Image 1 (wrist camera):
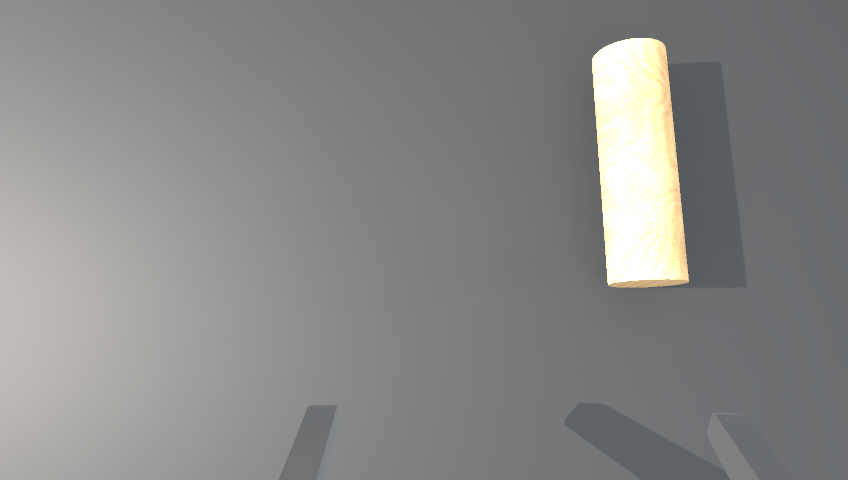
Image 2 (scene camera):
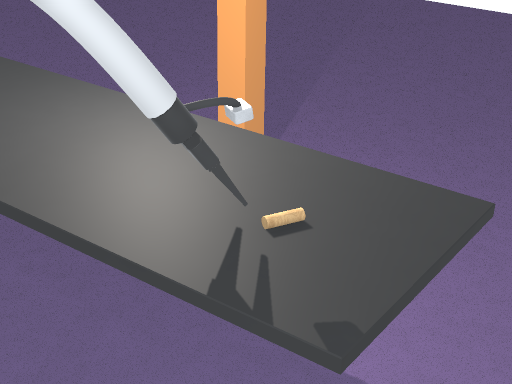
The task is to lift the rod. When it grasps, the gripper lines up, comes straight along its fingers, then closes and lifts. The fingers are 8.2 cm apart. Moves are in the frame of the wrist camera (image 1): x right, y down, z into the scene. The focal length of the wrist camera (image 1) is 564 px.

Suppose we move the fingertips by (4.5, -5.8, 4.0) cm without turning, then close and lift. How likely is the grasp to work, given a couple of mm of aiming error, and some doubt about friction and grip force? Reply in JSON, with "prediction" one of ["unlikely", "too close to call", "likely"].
{"prediction": "unlikely"}

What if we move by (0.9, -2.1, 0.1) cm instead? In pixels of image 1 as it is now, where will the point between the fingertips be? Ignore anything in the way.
(562, 322)

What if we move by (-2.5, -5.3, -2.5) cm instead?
(407, 167)

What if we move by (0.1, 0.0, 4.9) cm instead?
(497, 368)

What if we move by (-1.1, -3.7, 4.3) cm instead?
(460, 251)

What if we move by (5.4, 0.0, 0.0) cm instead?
(765, 419)

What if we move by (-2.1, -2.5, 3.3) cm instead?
(427, 292)

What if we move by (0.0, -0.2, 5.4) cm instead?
(492, 359)
